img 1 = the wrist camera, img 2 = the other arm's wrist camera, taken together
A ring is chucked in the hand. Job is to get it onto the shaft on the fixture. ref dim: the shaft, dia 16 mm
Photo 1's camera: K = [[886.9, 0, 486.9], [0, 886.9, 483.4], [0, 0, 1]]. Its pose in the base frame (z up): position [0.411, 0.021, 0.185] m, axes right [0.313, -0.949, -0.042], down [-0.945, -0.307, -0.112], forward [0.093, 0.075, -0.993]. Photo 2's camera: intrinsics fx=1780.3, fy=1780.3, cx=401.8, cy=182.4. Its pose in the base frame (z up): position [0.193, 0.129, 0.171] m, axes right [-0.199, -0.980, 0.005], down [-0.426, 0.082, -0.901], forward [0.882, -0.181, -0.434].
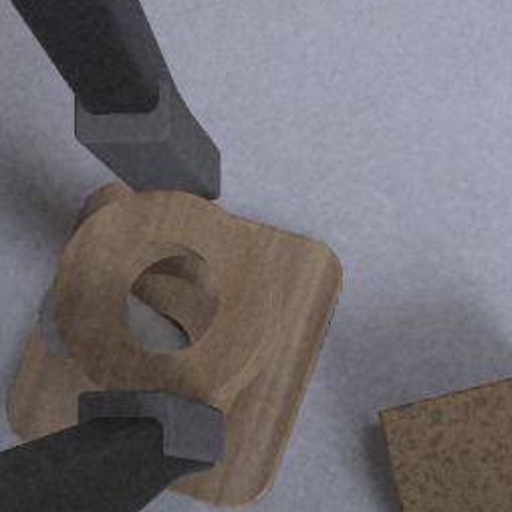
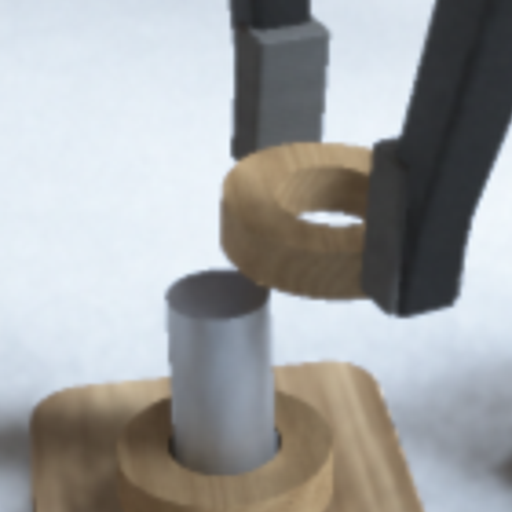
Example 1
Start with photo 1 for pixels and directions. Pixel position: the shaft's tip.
[83, 315]

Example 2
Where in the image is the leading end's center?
[180, 309]

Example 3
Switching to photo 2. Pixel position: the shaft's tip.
[218, 293]

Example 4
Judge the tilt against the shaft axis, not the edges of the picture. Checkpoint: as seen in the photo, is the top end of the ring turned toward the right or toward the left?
right

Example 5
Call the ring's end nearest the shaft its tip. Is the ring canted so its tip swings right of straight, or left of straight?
Left

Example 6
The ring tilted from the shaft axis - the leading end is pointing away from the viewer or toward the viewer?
Away

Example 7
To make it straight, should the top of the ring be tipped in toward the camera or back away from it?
It should be tipped 3.6 degrees back away from the camera.

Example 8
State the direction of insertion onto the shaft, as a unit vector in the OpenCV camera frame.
[0.00, 0.90, 0.43]

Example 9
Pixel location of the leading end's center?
[328, 242]

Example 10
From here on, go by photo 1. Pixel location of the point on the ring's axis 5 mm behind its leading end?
[169, 302]

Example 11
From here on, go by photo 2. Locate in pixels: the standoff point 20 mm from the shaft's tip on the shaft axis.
[212, 175]

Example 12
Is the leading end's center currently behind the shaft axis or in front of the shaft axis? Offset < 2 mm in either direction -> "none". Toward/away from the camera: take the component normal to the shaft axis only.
Behind

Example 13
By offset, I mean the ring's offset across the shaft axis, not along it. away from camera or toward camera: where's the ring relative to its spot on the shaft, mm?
away from camera, 8 mm

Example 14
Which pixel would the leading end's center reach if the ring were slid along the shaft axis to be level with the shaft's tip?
[329, 266]

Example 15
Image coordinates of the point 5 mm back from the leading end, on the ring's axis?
[331, 214]

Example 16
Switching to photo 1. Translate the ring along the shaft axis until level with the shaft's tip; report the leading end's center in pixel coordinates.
[189, 316]

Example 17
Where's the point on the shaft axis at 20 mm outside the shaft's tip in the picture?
[17, 275]

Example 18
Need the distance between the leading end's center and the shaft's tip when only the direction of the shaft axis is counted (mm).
4 mm

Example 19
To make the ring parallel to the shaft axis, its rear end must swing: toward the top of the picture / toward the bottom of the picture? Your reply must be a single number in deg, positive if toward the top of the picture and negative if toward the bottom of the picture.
5.2

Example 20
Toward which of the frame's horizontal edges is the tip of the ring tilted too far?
Toward the top edge

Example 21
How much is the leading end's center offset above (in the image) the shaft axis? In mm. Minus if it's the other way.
0
